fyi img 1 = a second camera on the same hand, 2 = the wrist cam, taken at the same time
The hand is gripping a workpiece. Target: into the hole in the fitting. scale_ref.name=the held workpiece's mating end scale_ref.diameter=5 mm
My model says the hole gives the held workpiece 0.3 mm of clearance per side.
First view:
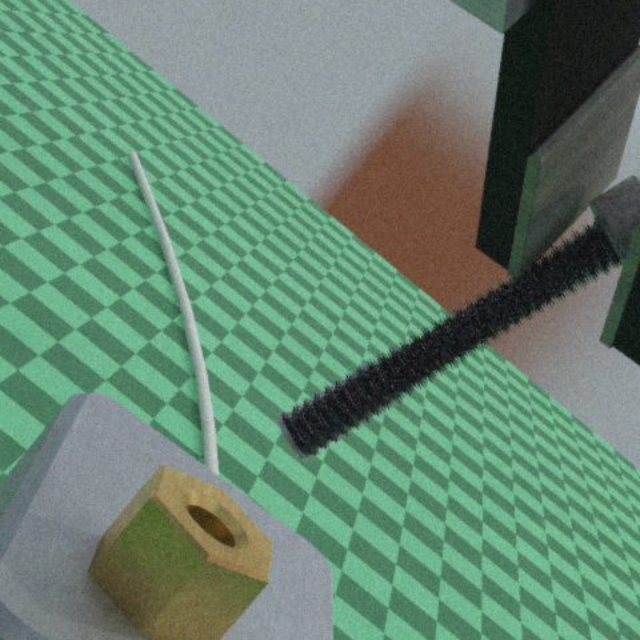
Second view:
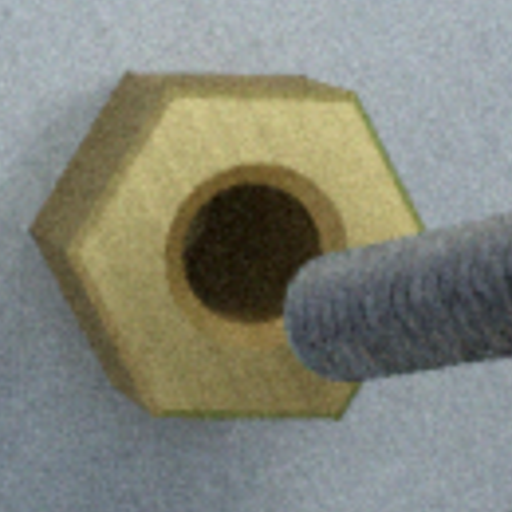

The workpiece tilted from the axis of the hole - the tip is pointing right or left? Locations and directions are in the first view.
left

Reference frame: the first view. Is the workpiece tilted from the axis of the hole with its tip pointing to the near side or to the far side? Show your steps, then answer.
If it were straight, the workpiece would be seen about 73° from end-on
It's seen about 80° from end-on
Its tail end leans 80 - 73 = 7° to the far side, so its tip points to the near side
=> near side

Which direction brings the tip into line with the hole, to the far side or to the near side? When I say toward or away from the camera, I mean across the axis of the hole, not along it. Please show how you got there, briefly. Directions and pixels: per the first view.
The first view: tip at [290, 439], hole at [216, 519]
The second view: tip at [339, 318], hole at [256, 256]
Let g be the gap along the axis, d the offset away from the first view's camera, and s the offset to the right in the first view
s ≈ 0.4 mm
In the first view it looks 9.4 mm out along the axis: 0.93 g + 0.37 d = 9.4
In the second view it looks 3.7 mm out along the axis: 0.24 g - 0.67 d + 0.71 s = 3.7
Solving: g = 10.6 mm, d = -1.3 mm
=> far side
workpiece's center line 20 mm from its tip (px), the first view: [484, 319]
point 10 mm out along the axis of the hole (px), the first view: [284, 438]
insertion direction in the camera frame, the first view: [-0.63, 0.75, 0.20]
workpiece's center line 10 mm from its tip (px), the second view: [476, 291]
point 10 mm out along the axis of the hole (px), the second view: [313, 284]
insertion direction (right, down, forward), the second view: [-0.11, -0.13, 0.99]
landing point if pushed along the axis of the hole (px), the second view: [276, 285]
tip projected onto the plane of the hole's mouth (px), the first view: [216, 527]
